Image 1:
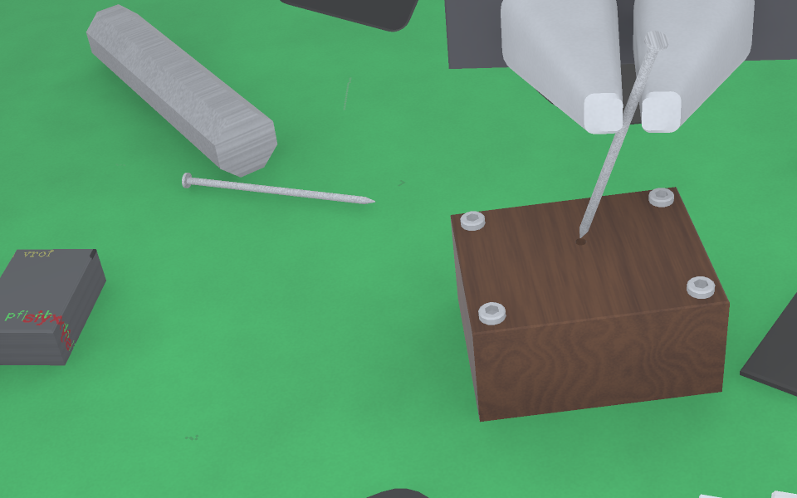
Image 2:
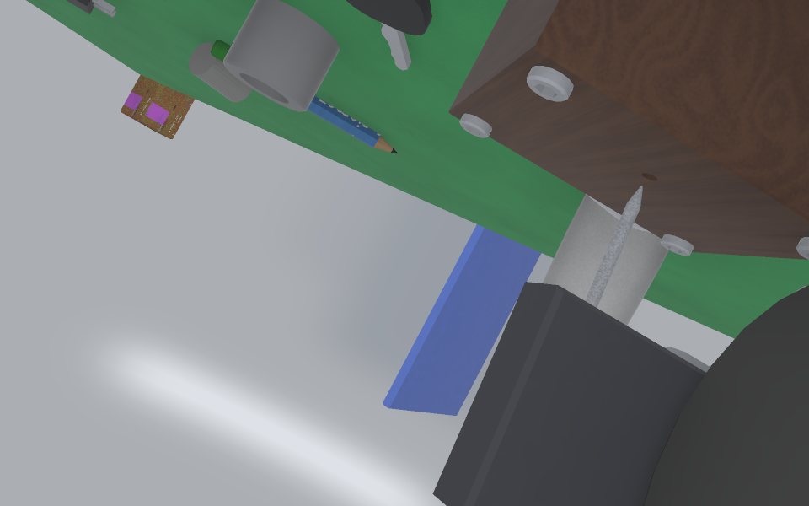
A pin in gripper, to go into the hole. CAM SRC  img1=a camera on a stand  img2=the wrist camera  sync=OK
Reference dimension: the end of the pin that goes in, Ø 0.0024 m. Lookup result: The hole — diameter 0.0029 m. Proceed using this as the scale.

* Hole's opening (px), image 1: (580, 241)
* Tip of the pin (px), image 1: (580, 237)
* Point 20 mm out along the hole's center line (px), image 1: (580, 177)
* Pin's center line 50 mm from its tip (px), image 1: (634, 98)
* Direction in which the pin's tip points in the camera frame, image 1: [-0.12, 0.61, 0.78]
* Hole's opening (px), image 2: (649, 176)
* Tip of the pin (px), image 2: (642, 186)
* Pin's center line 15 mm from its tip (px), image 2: (607, 266)
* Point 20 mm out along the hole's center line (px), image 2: (595, 281)
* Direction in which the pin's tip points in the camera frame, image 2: [0.31, -0.92, -0.25]
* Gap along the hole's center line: 1.8 mm
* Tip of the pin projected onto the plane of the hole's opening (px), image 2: (646, 176)
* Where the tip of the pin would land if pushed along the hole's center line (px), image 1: (580, 243)
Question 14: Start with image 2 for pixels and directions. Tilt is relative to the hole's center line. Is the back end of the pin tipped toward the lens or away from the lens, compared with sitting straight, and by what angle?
Away from the lens, 19°
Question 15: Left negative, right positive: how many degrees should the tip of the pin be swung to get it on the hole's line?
4°
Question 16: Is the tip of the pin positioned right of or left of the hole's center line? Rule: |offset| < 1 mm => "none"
none
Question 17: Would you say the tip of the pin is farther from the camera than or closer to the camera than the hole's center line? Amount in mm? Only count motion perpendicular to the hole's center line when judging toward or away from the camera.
Farther, 0.5 mm
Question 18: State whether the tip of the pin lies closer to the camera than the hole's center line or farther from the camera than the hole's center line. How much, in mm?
Farther, 0.5 mm
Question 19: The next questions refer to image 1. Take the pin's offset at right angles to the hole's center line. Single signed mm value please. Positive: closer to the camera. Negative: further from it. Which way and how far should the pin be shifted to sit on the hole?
-0.6
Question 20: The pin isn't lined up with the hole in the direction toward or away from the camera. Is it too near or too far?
Too near
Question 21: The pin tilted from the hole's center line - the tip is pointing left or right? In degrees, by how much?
Left, 14 degrees
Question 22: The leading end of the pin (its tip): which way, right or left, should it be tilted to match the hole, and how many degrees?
Right, 14°
